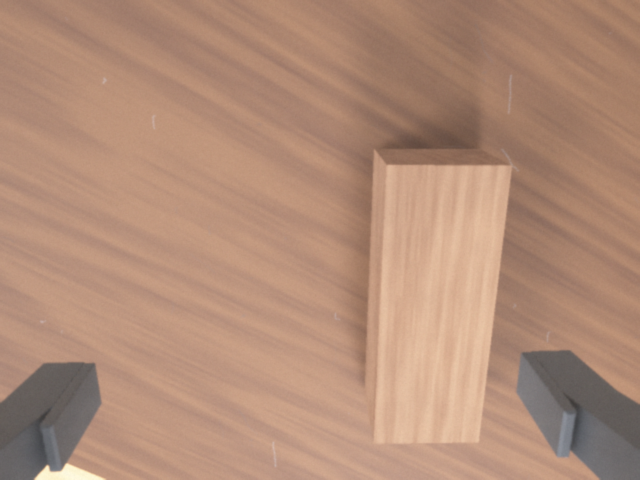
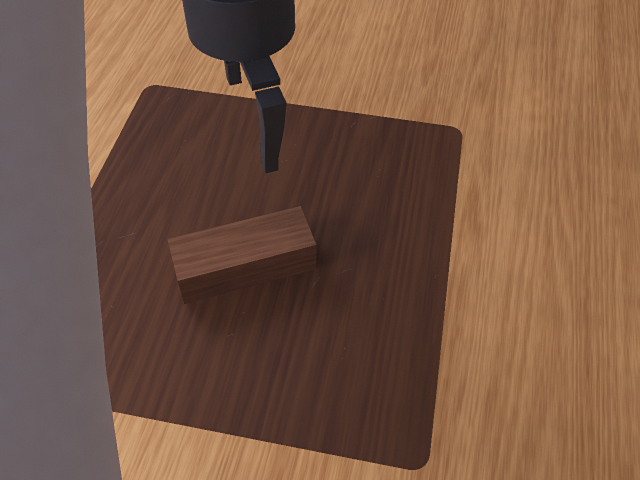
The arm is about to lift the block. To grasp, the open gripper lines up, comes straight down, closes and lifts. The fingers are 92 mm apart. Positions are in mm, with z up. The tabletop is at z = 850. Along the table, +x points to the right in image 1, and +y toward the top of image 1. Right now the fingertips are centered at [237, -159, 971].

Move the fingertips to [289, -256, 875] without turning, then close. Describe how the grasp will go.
The fingers miss it, and close on air.
